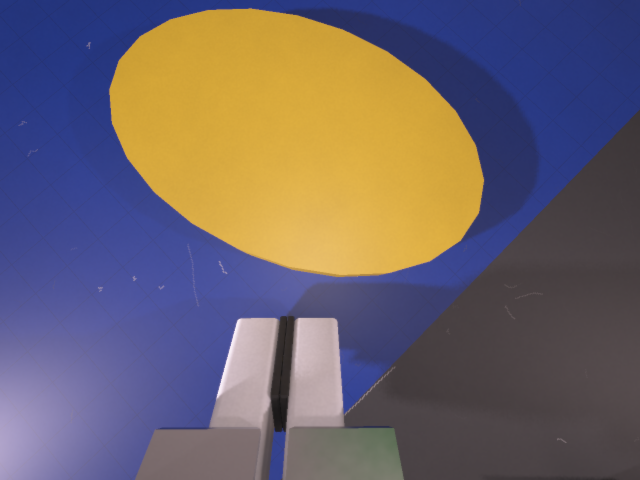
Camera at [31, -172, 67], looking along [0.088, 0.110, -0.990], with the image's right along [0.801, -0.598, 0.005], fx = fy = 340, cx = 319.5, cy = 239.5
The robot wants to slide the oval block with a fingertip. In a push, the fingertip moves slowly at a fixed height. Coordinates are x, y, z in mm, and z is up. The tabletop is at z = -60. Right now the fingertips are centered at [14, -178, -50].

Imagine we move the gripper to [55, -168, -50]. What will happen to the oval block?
It slides, and turns counterclockwise by about 15° (seen from above).

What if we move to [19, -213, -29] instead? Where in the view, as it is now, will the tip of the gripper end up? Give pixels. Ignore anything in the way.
[376, 442]

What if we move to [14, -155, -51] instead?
[250, 279]

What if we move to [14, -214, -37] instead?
[360, 445]

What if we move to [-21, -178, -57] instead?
[207, 393]
